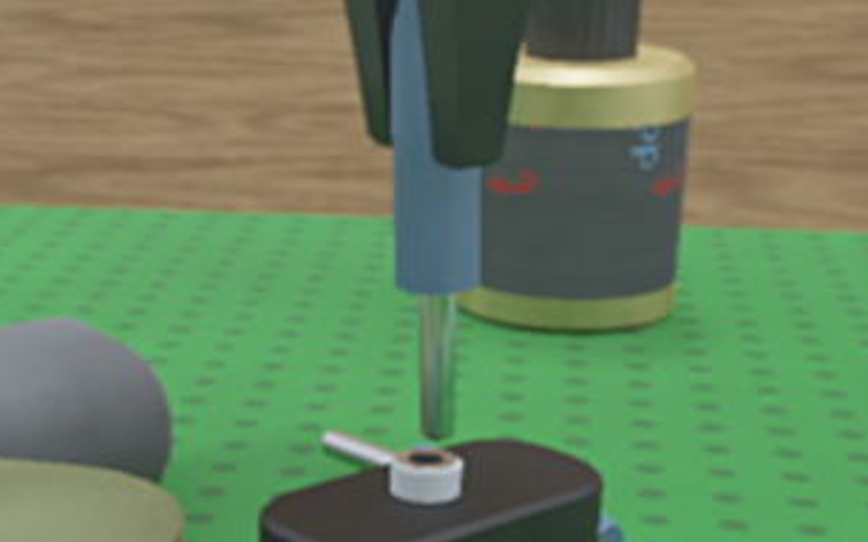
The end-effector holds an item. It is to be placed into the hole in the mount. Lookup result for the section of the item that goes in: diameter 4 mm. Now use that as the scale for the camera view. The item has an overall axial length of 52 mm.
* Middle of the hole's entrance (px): (426, 459)
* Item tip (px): (437, 436)
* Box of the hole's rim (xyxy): [407, 452, 445, 465]
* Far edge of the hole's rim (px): (426, 452)
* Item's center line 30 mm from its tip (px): (436, 175)
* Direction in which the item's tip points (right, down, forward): [0.07, 0.93, 0.37]
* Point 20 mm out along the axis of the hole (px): (433, 288)
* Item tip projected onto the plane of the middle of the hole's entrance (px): (436, 456)
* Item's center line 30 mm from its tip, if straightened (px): (449, 174)
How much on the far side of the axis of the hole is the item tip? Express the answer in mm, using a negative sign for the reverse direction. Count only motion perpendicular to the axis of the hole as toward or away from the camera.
1
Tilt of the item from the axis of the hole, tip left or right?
Right
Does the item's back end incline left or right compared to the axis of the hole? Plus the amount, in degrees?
Left, 3 degrees
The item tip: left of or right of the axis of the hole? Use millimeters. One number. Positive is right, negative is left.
1
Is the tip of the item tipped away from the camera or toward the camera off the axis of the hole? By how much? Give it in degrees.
Away, 1 degree
